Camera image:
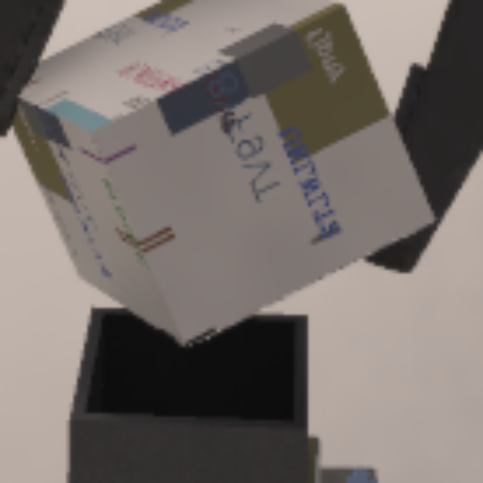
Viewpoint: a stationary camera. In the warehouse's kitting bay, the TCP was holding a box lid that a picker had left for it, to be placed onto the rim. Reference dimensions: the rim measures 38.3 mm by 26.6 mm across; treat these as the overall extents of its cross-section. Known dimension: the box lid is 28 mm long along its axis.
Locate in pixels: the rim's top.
(194, 364)
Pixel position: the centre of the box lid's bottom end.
(248, 251)
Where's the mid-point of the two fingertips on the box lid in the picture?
(176, 187)
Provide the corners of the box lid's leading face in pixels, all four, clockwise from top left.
(80, 279), (303, 165), (436, 221), (187, 349)
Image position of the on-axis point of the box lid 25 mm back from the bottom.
(168, 66)
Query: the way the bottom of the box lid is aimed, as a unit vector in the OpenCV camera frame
[0.41, 0.89, 0.21]
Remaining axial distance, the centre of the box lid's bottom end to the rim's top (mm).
10 mm
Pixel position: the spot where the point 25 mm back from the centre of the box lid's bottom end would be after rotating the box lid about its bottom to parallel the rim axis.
(254, 50)
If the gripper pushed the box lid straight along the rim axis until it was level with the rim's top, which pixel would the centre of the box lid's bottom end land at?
(246, 328)
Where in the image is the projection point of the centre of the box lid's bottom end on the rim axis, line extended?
(196, 285)
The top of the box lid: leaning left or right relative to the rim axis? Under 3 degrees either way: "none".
left
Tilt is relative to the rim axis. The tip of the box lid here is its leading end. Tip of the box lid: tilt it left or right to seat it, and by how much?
Left by 24°
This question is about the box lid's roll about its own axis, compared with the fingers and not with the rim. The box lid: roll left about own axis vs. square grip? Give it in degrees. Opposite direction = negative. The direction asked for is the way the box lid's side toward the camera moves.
-30
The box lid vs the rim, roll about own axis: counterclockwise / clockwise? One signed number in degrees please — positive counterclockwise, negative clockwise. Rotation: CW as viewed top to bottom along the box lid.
+21
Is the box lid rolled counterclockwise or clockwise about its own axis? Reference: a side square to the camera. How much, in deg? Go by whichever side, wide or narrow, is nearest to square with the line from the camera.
counterclockwise, 13 degrees
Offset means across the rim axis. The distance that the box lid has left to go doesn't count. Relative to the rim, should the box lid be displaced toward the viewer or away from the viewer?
Toward the viewer
